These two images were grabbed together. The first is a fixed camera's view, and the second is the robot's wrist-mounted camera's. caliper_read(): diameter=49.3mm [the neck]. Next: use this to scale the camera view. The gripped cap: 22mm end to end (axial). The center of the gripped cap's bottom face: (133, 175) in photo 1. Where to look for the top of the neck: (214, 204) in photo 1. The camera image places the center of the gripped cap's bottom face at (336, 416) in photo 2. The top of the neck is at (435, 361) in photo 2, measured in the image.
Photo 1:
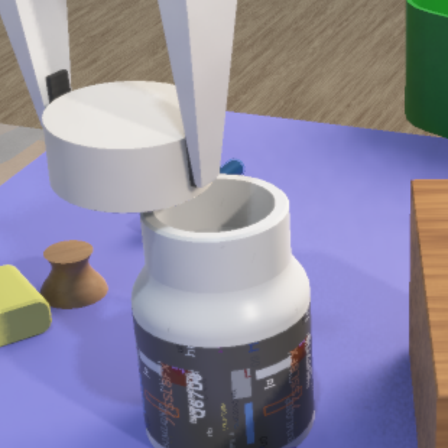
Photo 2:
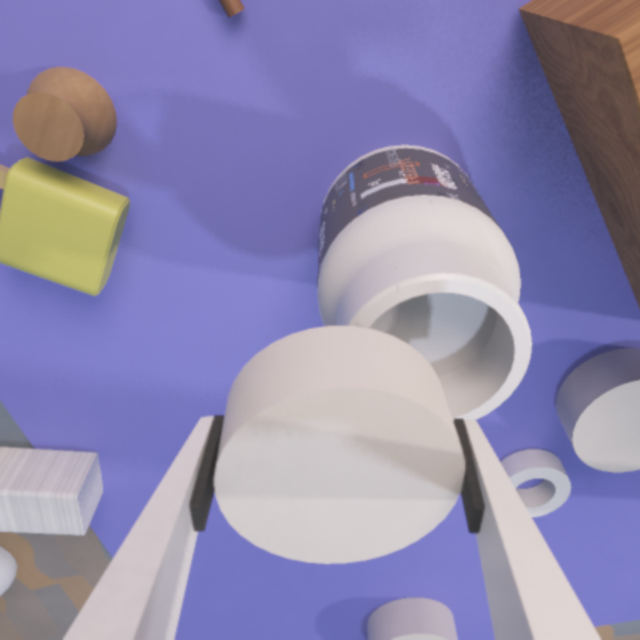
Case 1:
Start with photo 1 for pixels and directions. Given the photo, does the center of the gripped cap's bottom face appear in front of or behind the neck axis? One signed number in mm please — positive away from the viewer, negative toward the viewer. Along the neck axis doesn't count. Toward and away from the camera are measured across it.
8.9
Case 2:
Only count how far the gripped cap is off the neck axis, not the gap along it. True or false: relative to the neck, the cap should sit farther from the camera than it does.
False
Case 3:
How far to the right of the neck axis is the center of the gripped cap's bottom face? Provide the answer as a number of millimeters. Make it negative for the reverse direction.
-25.7
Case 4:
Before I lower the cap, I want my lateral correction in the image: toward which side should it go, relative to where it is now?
The right.
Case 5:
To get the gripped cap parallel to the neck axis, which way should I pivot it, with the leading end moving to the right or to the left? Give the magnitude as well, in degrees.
1.7 degrees right
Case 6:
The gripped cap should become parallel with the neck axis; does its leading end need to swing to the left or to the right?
Right
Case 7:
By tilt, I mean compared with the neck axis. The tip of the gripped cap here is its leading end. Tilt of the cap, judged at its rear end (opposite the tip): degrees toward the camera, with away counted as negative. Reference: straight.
1.6°
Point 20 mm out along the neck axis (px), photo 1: (210, 149)
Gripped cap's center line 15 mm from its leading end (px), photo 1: (129, 133)
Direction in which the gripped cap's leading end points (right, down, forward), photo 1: [-0.03, 0.85, 0.52]
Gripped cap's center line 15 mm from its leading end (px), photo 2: (339, 460)
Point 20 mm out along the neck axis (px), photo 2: (449, 414)
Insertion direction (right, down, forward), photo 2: [-0.04, -0.53, 0.85]
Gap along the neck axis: 8.8 mm
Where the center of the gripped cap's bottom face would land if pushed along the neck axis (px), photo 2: (336, 393)
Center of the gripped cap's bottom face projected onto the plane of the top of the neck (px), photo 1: (135, 199)
